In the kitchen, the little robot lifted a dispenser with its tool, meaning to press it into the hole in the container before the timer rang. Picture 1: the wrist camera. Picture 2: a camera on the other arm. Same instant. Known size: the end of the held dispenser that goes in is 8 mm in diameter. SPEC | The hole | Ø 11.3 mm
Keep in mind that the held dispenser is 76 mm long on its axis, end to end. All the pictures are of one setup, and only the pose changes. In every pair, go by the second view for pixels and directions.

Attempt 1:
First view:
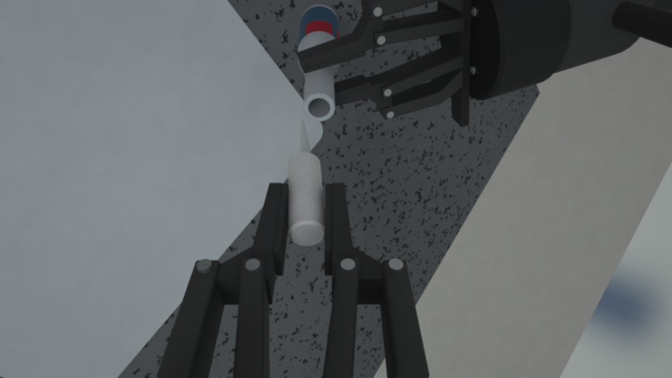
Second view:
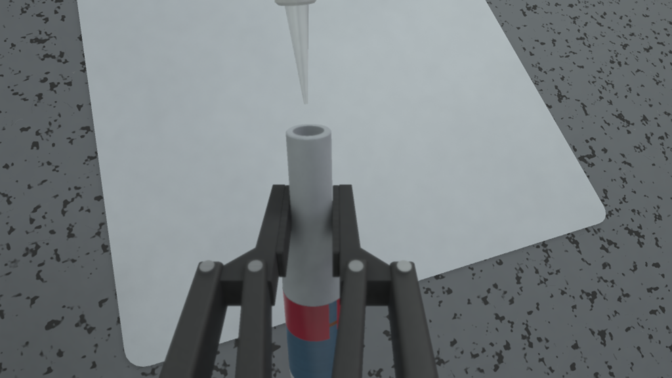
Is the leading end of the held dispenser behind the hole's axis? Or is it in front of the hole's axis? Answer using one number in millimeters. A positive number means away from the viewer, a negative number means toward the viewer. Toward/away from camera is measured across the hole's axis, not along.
9

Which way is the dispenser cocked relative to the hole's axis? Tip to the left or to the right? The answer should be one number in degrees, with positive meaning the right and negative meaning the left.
3
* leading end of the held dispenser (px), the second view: (305, 103)
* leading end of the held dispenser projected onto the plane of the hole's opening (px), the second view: (306, 122)
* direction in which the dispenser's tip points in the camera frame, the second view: [0.06, 0.87, 0.49]

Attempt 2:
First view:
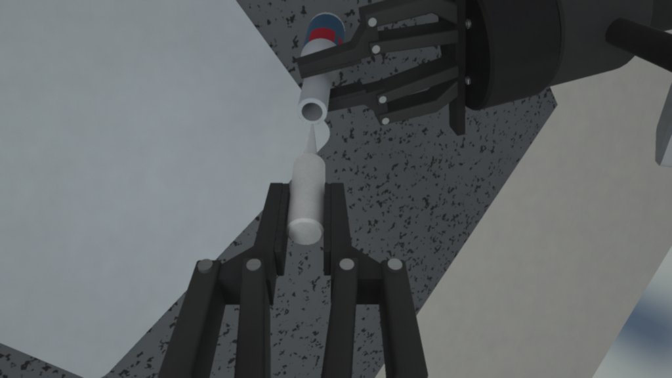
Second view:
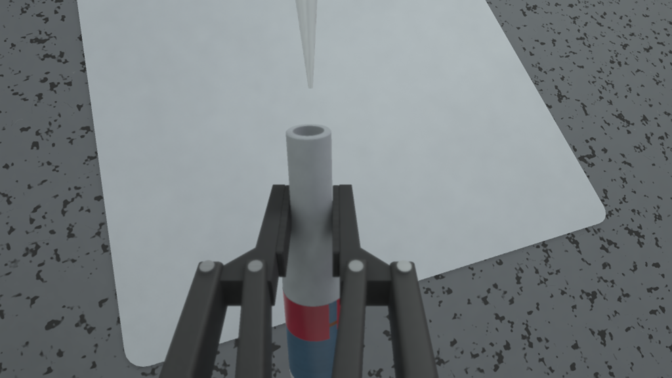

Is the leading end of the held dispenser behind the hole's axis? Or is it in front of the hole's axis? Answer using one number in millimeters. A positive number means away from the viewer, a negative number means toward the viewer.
-2

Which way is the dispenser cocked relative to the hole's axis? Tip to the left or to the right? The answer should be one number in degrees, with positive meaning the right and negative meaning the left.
1
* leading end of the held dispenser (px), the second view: (310, 87)
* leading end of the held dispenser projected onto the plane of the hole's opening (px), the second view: (312, 132)
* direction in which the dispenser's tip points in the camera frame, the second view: [0.02, 0.87, 0.50]

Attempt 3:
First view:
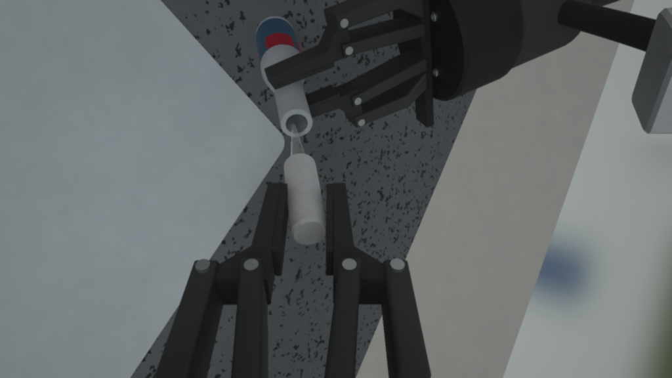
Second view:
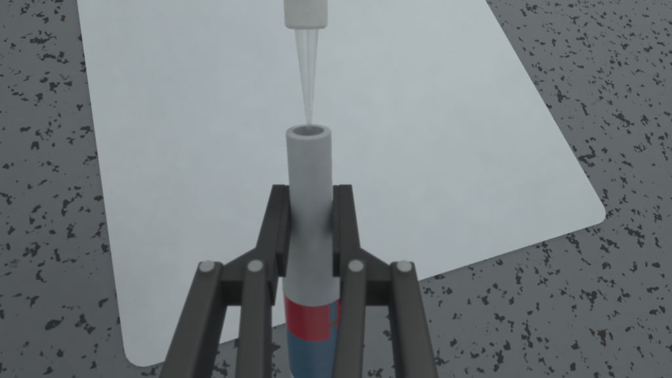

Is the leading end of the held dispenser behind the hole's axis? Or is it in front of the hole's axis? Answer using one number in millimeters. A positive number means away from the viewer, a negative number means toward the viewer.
2

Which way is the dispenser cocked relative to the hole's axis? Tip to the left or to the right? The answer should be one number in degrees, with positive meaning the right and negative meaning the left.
-1
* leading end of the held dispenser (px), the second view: (309, 128)
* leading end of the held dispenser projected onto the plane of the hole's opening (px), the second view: (309, 129)
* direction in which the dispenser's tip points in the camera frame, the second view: [0.00, 0.91, 0.42]
